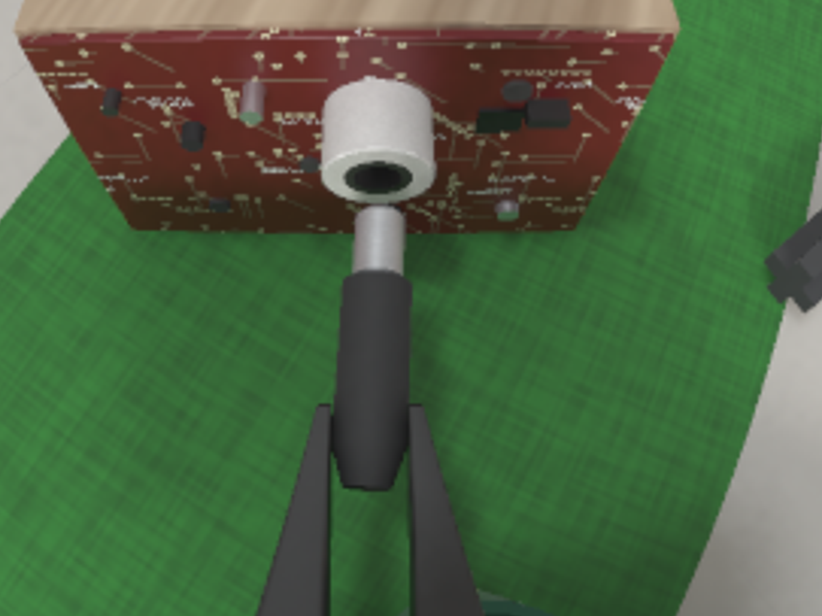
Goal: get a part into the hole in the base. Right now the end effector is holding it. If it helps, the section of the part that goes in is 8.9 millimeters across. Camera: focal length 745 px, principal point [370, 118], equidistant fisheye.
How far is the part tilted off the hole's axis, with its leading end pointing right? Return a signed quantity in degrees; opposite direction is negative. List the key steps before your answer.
Leading end at [380, 212]
30 mm back along its center line: [372, 374]
If it were straight, that would be at [381, 375]
The difference has a component of 9.0 px left
At about 6.12 px/mm, that's 9.0 / 6.12 = 1.5 mm
Its rear end leans asin(1.5 / 30) = 3° that way, so its leading end points right
Final answer: 3

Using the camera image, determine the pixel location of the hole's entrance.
[378, 178]

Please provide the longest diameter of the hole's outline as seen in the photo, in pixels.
49 px

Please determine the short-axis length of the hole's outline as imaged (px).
23 px

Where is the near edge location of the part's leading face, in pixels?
[380, 204]

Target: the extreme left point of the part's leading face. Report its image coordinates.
[363, 211]

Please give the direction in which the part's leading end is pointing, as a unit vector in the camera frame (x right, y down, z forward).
[0.05, -0.83, 0.56]

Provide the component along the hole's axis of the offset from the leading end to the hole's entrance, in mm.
7.3 mm

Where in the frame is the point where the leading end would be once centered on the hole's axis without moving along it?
[378, 214]

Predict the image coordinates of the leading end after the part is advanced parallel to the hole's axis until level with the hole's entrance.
[380, 176]

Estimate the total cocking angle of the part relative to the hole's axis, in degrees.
3°
